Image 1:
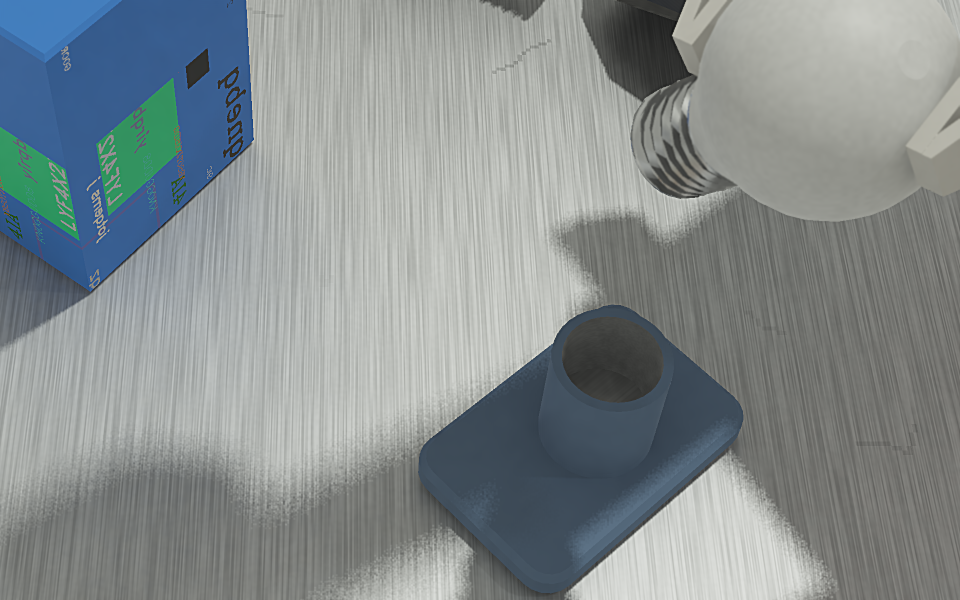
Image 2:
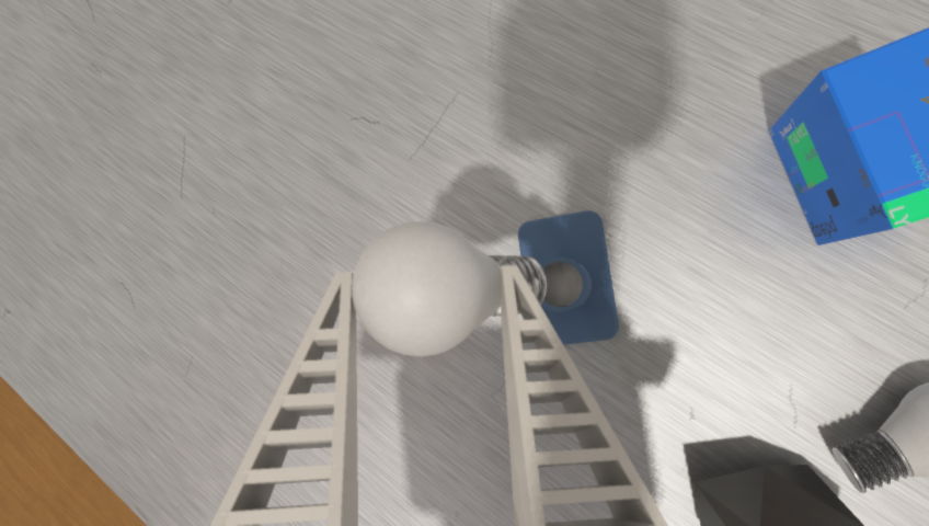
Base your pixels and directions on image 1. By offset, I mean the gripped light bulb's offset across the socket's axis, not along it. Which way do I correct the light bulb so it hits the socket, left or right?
left
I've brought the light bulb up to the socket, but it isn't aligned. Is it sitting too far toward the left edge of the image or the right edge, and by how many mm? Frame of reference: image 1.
The right edge, 1.1 mm
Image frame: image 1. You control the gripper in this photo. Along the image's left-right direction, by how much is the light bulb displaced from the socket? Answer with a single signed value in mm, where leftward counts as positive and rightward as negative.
-1.1 mm
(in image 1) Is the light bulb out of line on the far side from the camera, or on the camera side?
On the camera side, 0.7 mm.
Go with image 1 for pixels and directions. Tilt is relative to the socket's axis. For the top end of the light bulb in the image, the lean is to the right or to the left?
right
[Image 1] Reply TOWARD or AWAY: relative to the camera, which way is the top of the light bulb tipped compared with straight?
TOWARD
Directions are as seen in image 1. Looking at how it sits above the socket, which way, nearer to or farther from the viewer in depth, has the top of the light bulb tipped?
Toward the viewer
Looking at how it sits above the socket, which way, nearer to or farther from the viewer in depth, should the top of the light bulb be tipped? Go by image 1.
Away from the viewer
